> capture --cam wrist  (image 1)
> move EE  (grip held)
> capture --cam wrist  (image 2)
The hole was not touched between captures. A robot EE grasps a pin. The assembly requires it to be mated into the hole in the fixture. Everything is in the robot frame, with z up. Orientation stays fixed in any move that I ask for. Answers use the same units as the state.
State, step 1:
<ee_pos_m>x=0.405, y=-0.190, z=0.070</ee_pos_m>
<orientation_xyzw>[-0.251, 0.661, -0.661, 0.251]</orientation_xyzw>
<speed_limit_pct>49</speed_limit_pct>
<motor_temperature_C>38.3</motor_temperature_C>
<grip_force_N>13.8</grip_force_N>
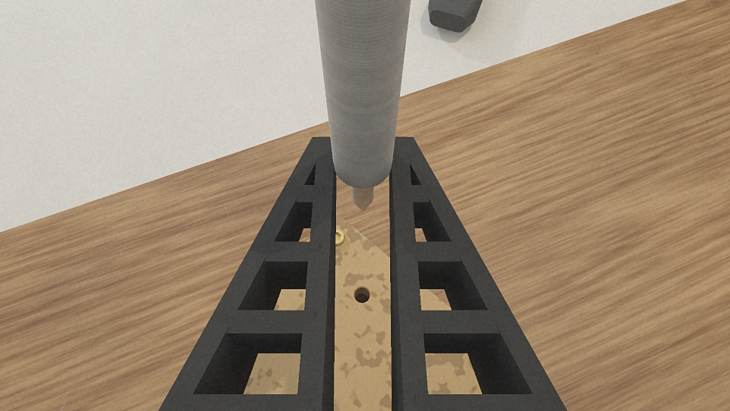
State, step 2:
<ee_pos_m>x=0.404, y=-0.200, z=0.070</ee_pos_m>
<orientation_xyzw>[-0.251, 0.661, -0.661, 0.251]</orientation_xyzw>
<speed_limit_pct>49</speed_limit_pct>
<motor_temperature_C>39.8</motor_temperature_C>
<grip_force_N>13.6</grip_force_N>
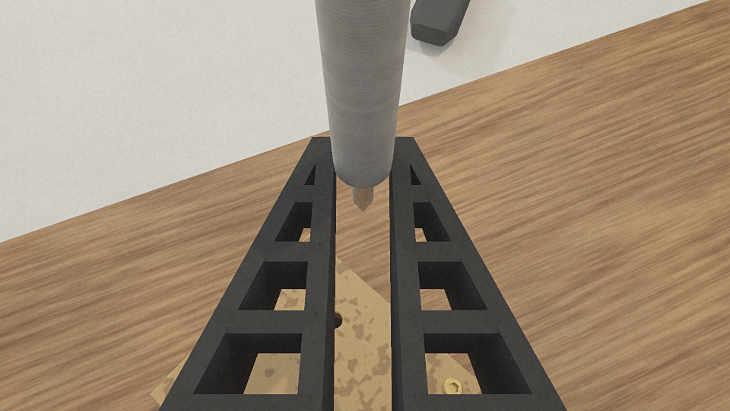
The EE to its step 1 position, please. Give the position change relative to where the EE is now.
x=0.001, y=0.010, z=0.000

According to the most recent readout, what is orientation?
[-0.251, 0.661, -0.661, 0.251]

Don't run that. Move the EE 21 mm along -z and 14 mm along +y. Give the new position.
x=0.404, y=-0.186, z=0.049
